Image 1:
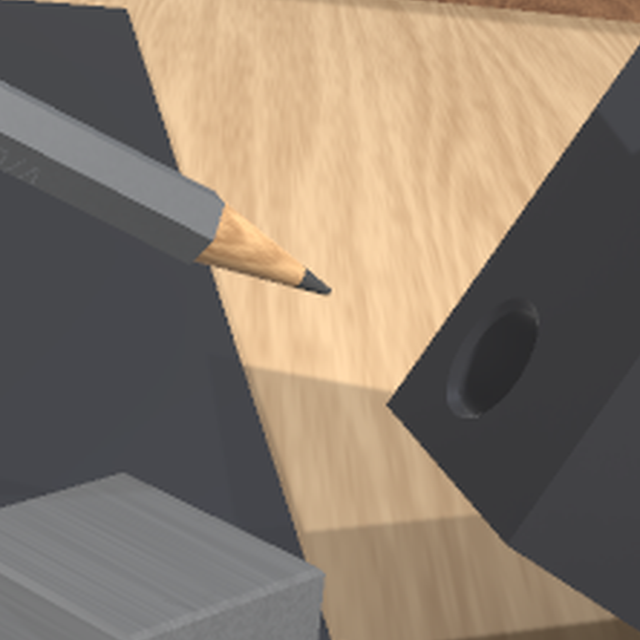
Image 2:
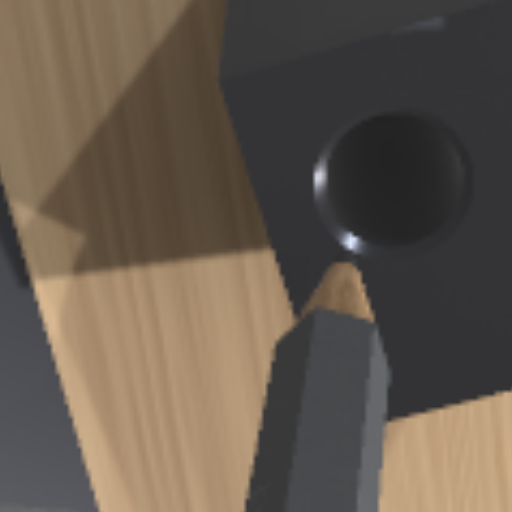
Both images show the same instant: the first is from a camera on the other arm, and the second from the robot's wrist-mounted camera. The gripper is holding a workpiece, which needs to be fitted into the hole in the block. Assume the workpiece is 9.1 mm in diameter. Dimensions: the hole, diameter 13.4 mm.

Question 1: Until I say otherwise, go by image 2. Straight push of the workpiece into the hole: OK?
Not yet. Swing the workpiece's tail end 5.5° right and 2.9° towards the camera, pivoting on its leading end. Move the workpiece 0.49 cm right and 0.23 cm away from the camera. Then guide it straight in.
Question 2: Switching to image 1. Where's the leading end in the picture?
[329, 292]
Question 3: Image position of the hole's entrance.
[491, 357]
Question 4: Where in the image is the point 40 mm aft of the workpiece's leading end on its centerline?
[28, 138]
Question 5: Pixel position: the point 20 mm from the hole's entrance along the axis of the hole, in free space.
[356, 266]
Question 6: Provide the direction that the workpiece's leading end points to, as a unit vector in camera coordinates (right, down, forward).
[0.84, 0.47, 0.27]
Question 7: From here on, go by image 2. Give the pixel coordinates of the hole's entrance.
[393, 185]
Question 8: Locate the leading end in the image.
[346, 252]
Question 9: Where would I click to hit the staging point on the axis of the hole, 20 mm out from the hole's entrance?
[406, 273]
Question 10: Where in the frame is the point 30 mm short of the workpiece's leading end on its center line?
[320, 449]
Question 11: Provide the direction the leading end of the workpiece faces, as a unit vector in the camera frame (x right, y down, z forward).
[0.07, -0.62, 0.78]
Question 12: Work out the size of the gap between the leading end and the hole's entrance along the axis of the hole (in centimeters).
1.95 cm
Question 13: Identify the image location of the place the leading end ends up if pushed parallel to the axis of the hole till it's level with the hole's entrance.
[340, 168]
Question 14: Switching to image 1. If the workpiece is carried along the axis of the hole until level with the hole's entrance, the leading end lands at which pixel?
[459, 379]
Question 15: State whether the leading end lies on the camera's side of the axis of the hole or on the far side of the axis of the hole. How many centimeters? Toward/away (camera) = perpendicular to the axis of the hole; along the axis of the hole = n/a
Far side, 0.35 cm
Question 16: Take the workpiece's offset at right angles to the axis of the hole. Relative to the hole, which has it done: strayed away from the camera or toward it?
away
